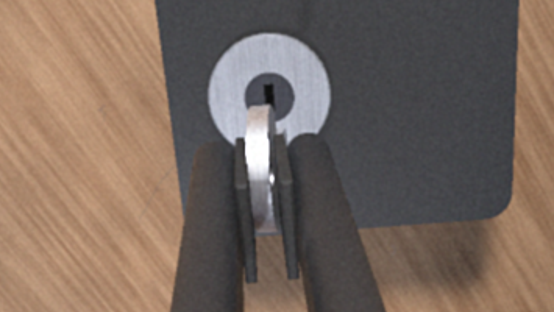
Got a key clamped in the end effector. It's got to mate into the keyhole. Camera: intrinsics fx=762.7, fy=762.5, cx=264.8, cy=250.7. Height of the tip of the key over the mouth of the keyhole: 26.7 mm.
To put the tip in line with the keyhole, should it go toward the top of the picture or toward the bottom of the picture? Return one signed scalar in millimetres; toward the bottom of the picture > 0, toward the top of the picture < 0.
-4.6
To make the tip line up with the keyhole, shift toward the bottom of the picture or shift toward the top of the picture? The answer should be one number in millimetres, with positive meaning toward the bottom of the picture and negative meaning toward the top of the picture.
-4.6
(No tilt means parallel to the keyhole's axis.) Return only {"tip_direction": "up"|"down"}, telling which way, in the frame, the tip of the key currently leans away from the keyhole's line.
{"tip_direction": "down"}
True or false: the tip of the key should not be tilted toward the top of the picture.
False
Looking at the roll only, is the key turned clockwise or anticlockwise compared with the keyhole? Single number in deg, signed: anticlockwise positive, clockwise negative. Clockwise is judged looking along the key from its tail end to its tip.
0
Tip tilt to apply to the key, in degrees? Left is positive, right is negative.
+5°
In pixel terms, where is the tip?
(282, 141)
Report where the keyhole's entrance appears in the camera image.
(269, 97)
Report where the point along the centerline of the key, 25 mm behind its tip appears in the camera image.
(272, 157)
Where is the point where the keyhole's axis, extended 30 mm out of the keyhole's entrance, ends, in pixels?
(268, 123)
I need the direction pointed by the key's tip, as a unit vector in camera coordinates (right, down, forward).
[0.10, -0.26, 0.96]
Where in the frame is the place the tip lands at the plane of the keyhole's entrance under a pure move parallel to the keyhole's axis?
(281, 116)
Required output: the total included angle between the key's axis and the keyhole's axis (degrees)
8
